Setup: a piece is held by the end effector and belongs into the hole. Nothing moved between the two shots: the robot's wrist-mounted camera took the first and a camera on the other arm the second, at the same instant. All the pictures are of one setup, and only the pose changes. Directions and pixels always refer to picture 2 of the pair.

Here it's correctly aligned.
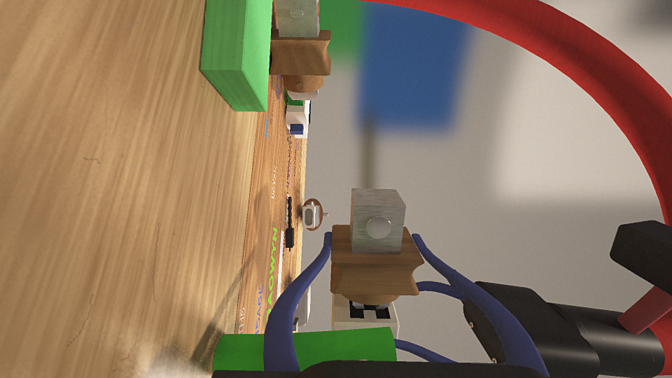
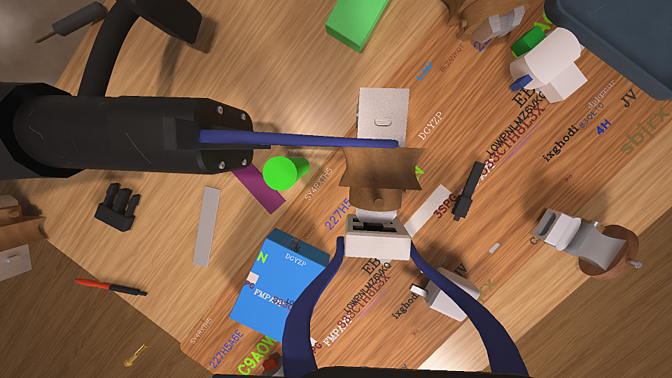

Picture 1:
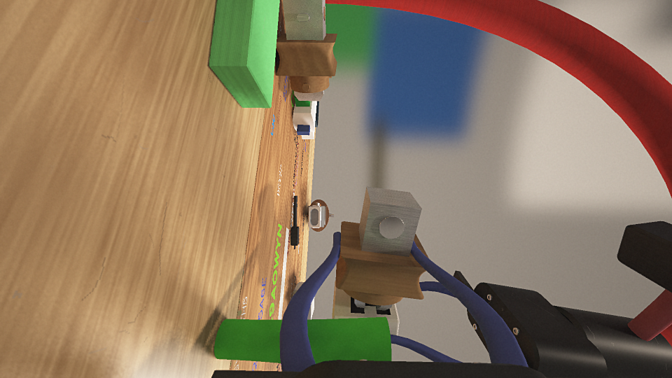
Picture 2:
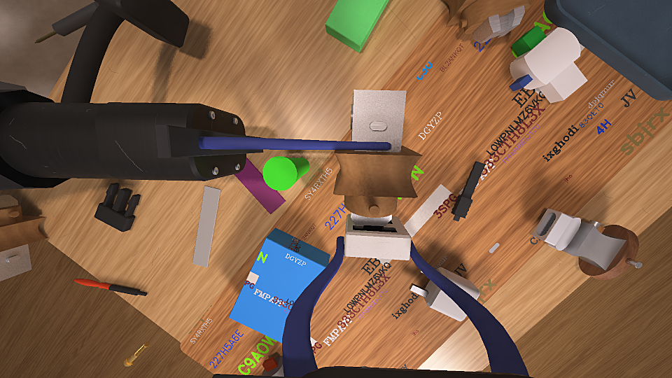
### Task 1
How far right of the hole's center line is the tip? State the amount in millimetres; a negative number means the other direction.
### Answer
-3.1

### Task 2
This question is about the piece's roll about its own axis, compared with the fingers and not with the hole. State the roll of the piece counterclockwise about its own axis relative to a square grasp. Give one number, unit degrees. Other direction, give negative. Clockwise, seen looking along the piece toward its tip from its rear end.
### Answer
-1

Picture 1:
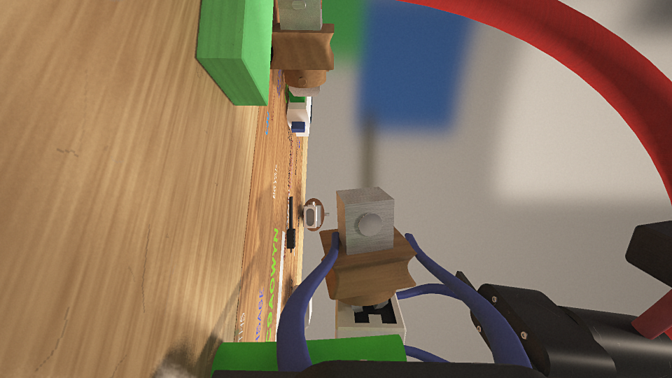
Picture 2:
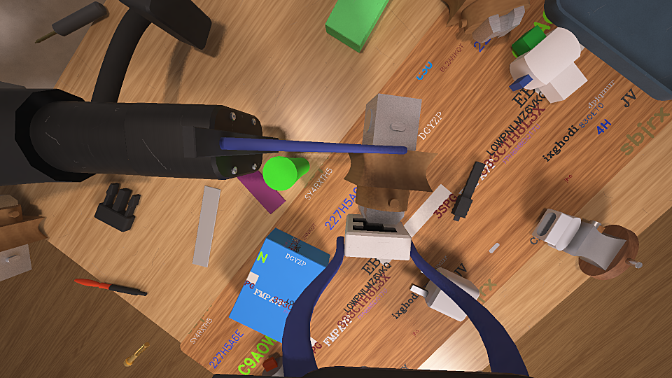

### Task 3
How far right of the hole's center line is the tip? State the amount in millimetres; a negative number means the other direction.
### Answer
+3.5

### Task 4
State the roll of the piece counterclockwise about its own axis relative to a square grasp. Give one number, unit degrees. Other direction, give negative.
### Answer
+11

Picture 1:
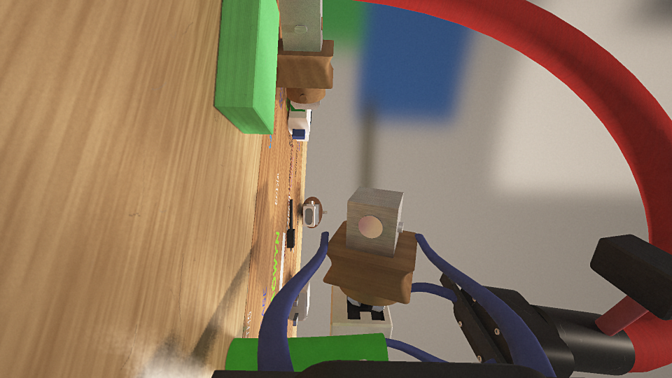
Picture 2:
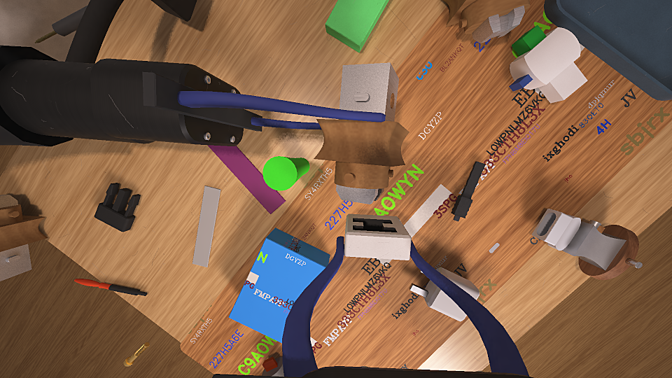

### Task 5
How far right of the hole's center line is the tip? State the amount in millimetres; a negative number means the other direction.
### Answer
-10.2

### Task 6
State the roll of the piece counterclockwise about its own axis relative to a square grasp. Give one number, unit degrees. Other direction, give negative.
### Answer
-19
